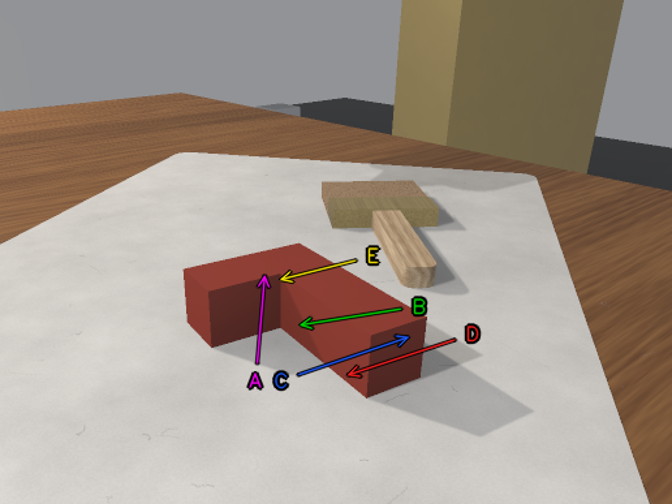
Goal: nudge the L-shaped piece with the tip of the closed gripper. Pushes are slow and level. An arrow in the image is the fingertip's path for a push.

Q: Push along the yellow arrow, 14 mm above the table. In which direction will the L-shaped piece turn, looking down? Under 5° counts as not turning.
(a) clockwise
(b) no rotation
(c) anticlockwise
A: c
